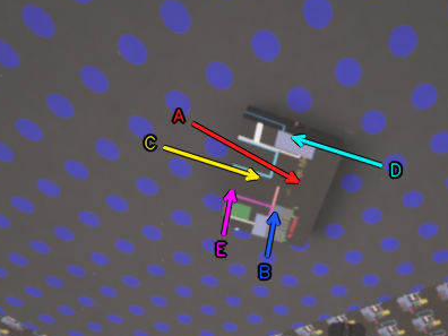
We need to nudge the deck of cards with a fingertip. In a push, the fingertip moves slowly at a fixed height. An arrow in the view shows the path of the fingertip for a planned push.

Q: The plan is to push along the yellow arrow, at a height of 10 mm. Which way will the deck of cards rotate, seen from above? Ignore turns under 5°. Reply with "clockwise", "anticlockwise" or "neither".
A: neither
